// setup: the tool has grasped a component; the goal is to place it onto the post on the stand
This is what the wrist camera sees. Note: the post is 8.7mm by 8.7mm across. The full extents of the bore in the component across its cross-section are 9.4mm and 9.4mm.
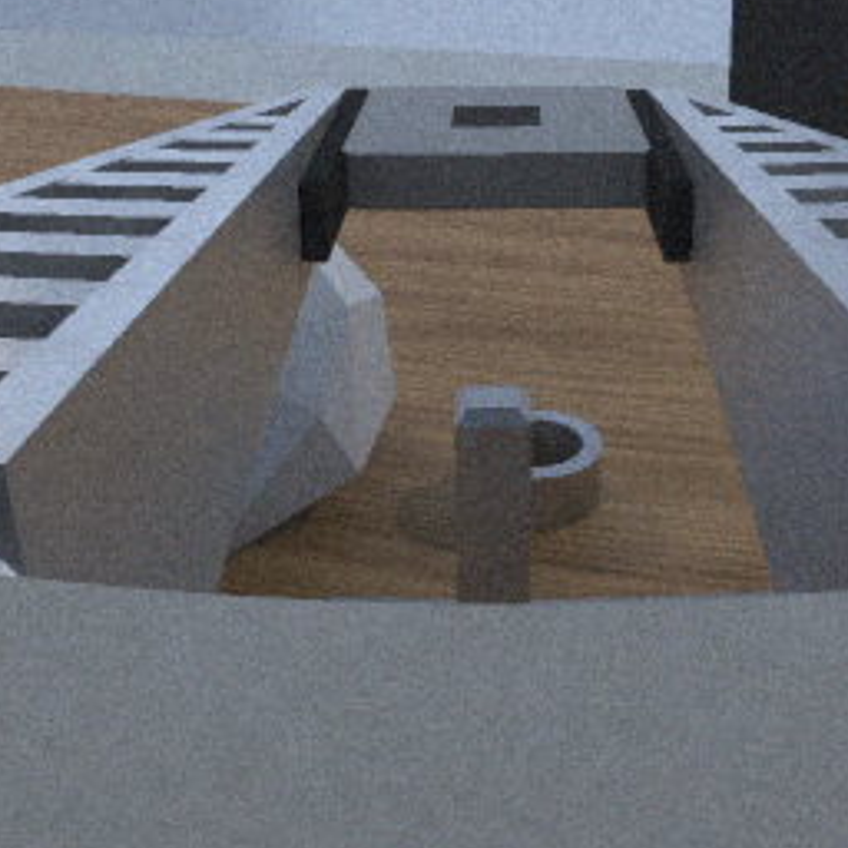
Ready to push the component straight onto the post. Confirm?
Yes. It's lined up and straight, so slide it straight on.
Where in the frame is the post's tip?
(493, 396)
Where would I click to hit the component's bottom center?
(496, 167)
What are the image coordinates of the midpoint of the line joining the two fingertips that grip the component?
(496, 119)
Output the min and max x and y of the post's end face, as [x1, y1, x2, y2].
[468, 385, 517, 407]
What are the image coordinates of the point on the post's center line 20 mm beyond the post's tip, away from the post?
(493, 233)
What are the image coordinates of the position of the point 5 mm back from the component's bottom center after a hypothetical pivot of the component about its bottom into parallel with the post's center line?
(496, 121)
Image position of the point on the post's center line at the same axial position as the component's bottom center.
(493, 166)
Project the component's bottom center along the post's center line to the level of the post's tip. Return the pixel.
(496, 398)
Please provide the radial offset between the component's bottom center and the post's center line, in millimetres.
0.6 mm
